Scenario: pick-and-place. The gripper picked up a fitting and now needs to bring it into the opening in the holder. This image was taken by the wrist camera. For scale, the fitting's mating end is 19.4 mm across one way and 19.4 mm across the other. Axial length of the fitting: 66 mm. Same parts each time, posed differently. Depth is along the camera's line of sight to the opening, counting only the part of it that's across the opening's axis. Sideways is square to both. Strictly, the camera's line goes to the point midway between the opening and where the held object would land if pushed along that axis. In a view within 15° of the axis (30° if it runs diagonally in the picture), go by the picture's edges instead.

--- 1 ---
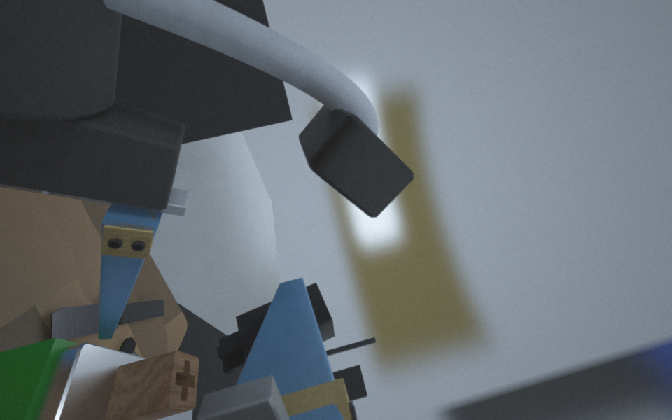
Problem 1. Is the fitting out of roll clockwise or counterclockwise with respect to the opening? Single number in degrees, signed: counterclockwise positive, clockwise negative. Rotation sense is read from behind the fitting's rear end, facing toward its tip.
-2
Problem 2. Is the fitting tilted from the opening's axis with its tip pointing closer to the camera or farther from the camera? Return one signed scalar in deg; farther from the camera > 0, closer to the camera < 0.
-7
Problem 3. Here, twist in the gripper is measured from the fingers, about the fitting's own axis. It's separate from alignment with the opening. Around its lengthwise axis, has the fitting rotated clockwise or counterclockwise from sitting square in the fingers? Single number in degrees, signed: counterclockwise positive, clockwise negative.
31
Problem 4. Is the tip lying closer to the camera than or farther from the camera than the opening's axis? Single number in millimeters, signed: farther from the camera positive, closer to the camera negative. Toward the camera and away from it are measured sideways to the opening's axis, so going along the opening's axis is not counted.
2.1
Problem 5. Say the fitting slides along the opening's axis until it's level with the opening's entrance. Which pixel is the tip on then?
[187, 366]
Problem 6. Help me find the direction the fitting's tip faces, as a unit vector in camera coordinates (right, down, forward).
[-0.91, 0.33, -0.25]

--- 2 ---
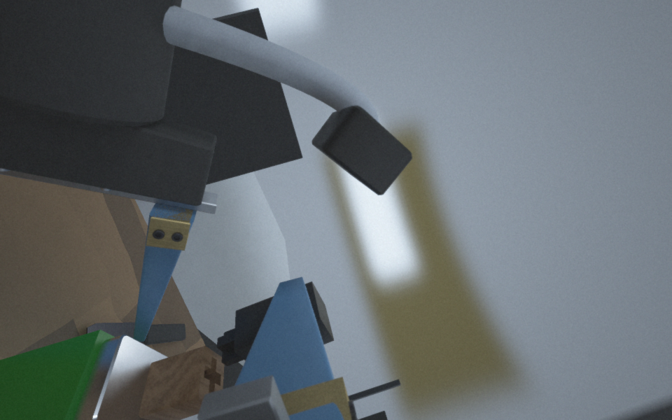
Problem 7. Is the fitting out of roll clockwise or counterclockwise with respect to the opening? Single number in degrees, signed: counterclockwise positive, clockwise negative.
-5
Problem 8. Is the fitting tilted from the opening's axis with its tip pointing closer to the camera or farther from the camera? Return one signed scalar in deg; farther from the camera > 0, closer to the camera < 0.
3
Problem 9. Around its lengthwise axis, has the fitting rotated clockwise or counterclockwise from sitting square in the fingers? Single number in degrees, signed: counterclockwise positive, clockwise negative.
21
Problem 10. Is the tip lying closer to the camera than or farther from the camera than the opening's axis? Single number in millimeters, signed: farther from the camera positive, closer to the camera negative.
5.2
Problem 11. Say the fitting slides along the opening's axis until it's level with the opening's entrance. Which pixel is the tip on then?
[214, 352]
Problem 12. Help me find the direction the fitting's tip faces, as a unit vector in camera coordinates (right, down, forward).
[-0.94, 0.35, -0.03]
